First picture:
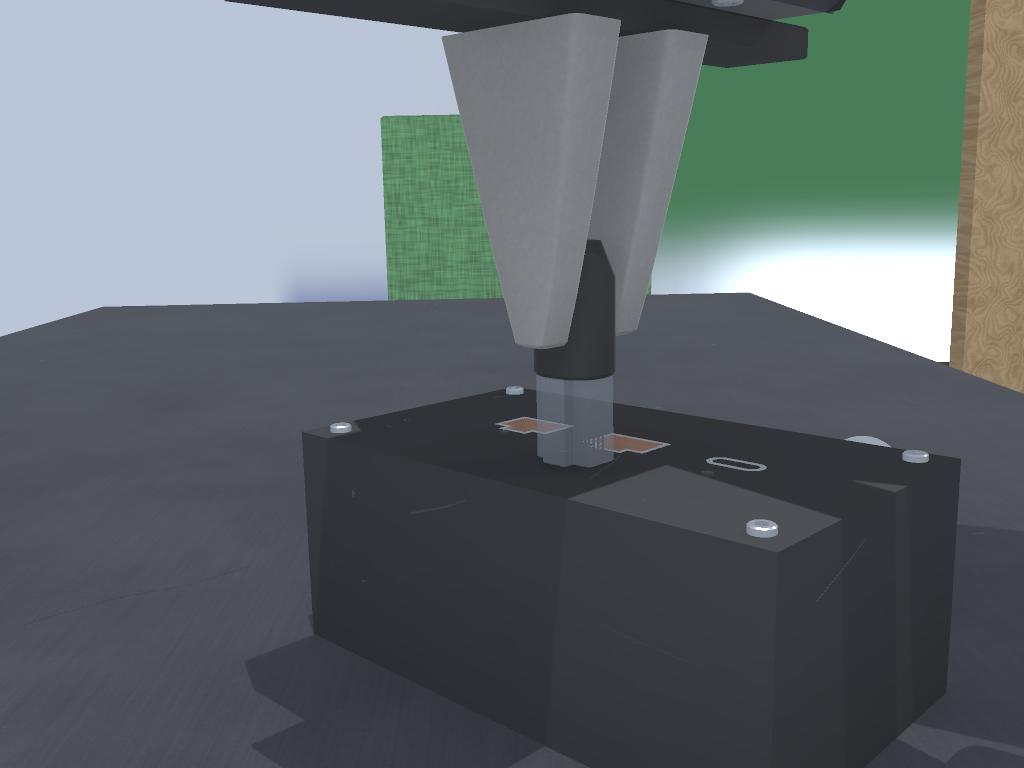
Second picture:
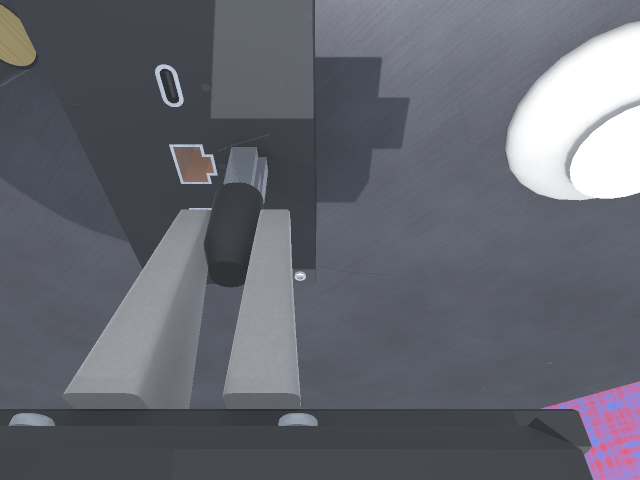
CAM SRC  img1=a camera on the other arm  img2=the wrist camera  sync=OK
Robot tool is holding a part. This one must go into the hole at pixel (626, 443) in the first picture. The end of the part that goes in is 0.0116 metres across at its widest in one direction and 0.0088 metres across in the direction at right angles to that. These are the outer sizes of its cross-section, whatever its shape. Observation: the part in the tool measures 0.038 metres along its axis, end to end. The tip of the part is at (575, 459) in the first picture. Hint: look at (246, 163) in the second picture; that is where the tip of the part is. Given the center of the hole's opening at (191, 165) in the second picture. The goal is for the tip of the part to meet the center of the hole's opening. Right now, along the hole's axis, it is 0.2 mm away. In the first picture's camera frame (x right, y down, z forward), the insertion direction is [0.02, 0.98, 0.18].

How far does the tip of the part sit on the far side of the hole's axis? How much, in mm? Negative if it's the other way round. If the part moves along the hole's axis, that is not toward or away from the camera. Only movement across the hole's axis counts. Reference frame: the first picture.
-12.2
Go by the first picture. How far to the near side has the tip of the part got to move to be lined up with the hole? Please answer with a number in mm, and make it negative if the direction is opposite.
-12.2
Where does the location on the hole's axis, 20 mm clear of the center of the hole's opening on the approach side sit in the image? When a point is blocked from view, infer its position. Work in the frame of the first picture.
(626, 335)
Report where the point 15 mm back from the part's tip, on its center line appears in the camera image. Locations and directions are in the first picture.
(574, 373)
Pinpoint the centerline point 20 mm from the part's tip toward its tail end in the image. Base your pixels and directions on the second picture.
(237, 216)
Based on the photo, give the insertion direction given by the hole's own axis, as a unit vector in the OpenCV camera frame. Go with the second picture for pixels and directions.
[0.00, -0.75, 0.66]
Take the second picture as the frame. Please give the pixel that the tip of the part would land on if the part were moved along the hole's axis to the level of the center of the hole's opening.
(247, 163)
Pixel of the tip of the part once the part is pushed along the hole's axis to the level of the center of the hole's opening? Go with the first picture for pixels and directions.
(575, 459)
